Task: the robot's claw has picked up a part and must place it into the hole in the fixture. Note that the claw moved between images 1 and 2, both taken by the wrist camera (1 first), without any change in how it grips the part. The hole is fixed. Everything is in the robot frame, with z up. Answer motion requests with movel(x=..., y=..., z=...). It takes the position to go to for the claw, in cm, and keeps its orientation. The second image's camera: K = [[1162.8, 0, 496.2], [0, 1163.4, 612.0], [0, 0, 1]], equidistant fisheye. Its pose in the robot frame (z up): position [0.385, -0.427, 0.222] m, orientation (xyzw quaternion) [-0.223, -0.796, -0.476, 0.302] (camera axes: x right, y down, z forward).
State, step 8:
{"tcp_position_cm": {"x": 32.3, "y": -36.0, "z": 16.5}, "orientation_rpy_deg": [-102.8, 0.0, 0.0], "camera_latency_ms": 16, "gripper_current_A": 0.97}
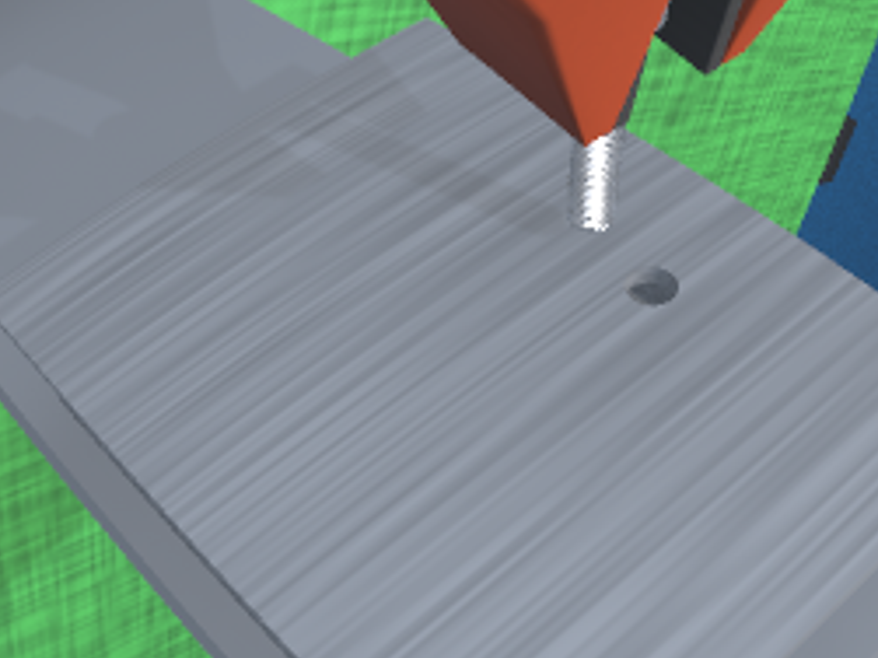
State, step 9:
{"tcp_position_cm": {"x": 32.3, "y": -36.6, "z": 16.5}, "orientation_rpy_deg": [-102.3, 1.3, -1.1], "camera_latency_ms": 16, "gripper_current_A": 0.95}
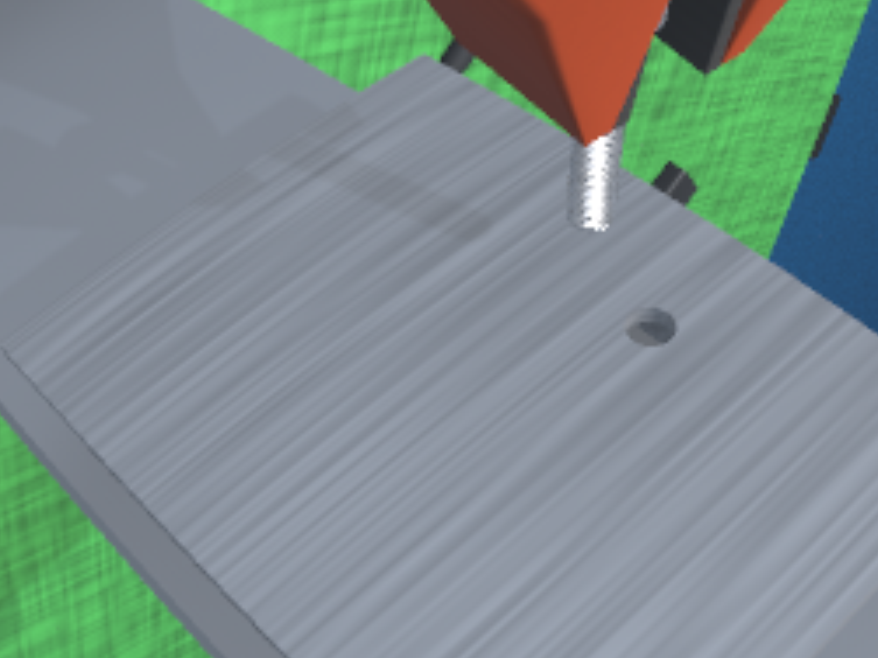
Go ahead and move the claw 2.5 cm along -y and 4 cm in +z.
movel(x=32.3, y=-39.1, z=20.5)
